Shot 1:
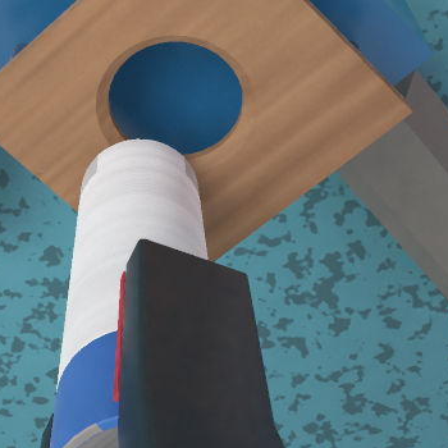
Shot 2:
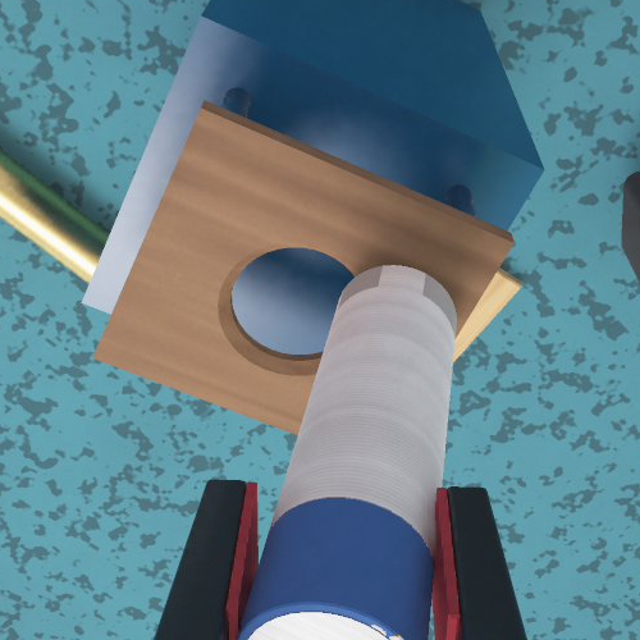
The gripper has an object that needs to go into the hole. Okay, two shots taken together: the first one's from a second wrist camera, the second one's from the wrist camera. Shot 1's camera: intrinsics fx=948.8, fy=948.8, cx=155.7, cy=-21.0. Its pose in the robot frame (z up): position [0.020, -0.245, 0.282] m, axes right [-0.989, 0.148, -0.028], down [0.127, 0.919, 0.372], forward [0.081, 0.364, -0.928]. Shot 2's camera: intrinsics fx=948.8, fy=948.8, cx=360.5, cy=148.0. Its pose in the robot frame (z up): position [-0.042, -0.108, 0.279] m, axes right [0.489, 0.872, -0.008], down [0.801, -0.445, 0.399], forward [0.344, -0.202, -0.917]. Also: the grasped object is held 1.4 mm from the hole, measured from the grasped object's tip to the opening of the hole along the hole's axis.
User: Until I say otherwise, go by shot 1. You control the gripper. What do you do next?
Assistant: Swing the object's rear end 2° left and 7° away from the camera, pivoting on its tip. Shift the object 5.5 mm right and 16.8 mm towards the camera. Then slide it straight in.
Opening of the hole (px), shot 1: [175, 107]
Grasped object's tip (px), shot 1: [139, 192]
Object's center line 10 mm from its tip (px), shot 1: [140, 220]
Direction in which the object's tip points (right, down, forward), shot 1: [-0.02, -0.25, 0.97]
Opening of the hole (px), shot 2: [296, 311]
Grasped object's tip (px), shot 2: [396, 316]
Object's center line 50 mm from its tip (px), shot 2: [354, 534]
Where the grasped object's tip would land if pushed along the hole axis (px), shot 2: [396, 311]
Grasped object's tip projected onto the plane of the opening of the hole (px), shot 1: [140, 187]

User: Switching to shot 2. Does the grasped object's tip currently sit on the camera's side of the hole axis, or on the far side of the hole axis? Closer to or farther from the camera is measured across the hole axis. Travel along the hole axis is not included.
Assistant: Camera's side

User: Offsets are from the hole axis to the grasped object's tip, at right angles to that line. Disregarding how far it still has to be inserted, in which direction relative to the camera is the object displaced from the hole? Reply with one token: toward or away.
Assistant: toward
